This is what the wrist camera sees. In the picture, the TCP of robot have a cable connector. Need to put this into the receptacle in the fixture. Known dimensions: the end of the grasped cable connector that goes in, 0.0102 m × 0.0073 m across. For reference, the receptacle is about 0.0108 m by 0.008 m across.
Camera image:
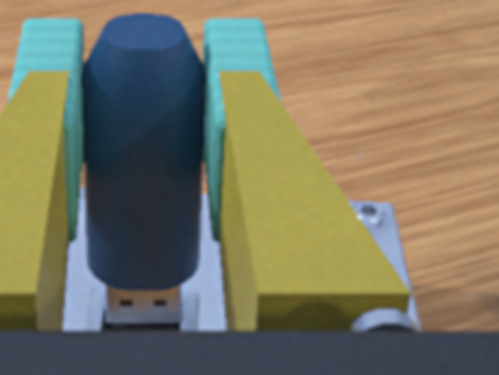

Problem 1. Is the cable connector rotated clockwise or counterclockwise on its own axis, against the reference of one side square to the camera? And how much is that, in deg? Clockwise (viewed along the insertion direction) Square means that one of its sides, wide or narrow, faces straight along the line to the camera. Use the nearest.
0°
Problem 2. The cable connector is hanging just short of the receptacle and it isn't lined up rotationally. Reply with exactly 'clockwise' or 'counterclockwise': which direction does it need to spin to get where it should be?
clockwise
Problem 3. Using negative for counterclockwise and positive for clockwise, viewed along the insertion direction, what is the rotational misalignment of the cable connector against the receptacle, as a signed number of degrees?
-5°
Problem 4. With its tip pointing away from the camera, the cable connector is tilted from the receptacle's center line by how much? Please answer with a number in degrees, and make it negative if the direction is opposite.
3
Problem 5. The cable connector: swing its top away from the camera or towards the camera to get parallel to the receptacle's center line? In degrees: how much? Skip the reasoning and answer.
away, 3°
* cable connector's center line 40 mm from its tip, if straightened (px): (139, 47)
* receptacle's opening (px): (141, 318)
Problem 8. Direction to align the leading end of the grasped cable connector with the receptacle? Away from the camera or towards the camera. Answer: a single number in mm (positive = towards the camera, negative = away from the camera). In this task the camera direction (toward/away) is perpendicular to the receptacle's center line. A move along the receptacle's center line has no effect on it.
1
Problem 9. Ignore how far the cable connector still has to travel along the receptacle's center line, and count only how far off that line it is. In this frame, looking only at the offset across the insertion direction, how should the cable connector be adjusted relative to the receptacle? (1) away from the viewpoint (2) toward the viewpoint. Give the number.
2
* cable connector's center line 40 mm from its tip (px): (143, 56)
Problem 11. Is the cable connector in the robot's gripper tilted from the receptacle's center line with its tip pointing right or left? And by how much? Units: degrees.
left, 1°
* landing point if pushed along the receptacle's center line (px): (143, 311)
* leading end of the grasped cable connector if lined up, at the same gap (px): (141, 310)
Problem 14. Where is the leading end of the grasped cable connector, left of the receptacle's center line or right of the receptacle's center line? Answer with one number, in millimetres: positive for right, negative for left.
0
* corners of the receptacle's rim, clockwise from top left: (106, 295), (182, 299), (179, 343), (98, 338)
